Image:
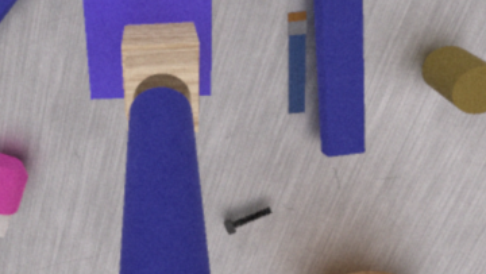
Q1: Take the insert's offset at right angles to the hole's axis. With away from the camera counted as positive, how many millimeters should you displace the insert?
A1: 11 mm

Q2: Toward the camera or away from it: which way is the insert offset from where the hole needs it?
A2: Toward

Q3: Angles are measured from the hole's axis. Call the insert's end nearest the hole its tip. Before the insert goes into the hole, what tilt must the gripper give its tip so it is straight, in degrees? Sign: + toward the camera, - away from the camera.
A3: -10°
